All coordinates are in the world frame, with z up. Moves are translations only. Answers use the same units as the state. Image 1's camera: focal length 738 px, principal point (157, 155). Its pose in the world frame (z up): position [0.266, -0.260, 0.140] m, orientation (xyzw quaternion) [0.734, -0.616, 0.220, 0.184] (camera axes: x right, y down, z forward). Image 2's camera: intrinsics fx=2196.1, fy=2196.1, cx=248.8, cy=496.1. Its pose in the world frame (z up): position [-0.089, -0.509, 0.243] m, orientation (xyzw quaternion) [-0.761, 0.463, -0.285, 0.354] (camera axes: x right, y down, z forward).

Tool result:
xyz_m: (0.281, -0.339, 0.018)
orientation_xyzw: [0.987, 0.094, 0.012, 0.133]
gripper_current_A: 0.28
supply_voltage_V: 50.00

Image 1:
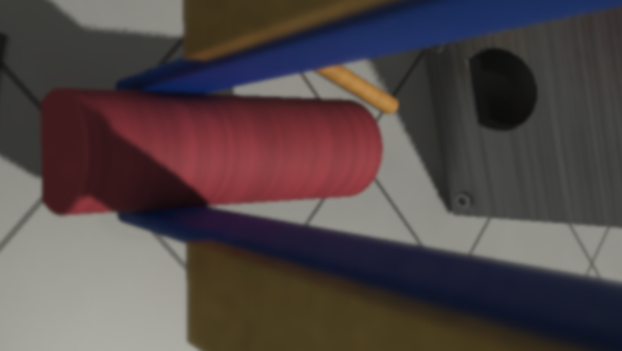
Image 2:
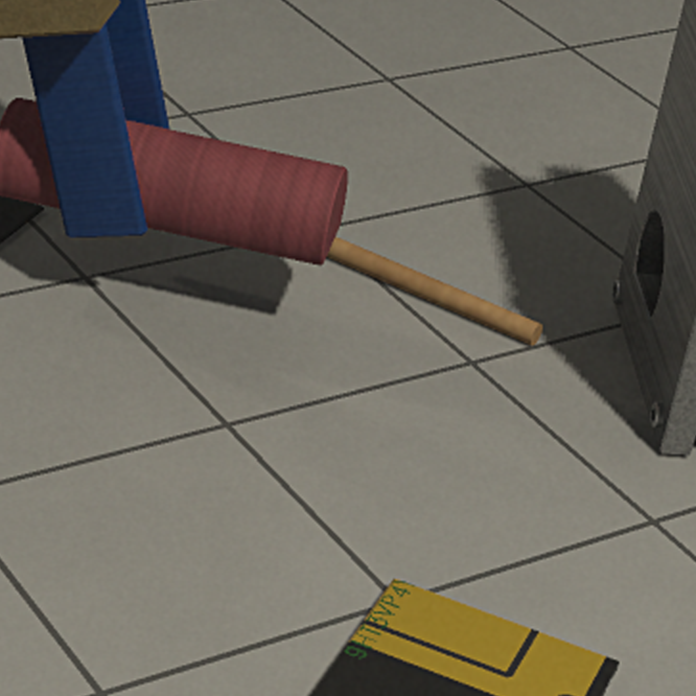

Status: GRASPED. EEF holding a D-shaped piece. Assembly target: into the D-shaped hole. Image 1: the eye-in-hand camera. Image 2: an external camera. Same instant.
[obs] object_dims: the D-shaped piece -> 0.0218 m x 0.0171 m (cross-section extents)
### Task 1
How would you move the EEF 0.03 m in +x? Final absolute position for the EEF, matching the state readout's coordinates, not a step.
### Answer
(0.311, -0.339, 0.018)
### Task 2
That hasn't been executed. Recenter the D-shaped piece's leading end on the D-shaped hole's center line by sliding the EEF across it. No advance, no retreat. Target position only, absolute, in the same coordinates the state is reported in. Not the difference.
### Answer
(0.279, -0.340, 0.014)
